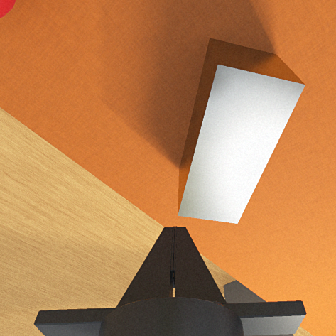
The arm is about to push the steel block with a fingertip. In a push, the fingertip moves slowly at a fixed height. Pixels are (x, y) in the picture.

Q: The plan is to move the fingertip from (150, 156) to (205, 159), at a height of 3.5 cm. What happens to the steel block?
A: It slides, and turns counterclockwise by about 25° (seen from above).
